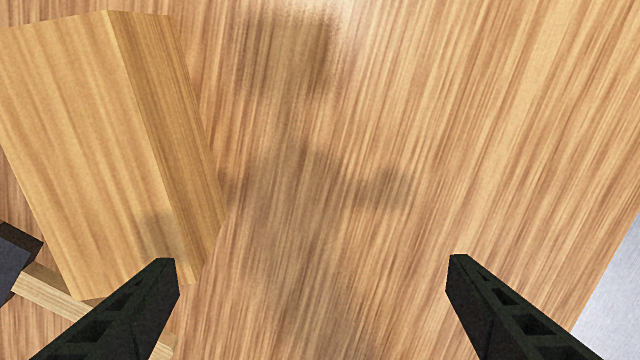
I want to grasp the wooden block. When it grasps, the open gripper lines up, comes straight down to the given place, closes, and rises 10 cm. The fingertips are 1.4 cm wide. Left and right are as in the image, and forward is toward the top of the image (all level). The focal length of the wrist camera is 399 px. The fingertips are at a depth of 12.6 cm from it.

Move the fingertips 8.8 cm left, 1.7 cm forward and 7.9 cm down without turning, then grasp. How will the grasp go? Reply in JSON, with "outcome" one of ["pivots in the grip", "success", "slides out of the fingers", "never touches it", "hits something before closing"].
{"outcome": "success"}
